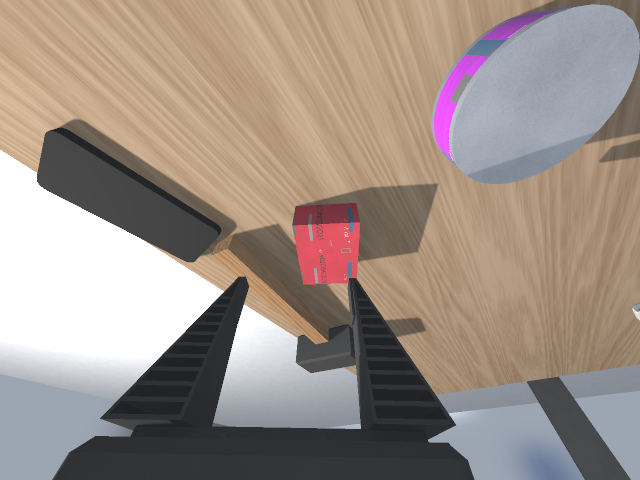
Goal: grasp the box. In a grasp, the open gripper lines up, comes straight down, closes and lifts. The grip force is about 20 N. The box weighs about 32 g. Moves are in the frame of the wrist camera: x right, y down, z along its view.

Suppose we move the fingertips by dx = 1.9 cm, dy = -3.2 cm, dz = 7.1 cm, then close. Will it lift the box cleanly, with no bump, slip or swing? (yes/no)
yes
